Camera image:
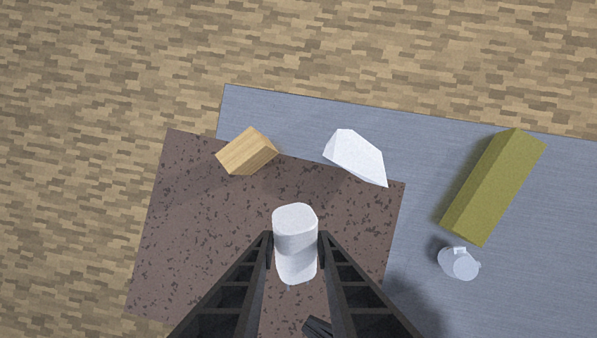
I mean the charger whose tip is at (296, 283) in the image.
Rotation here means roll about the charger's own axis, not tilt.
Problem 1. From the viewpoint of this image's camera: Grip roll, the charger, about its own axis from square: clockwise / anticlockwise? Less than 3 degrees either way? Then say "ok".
anticlockwise
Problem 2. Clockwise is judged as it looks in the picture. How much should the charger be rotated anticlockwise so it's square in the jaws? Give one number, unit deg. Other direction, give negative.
-19.7
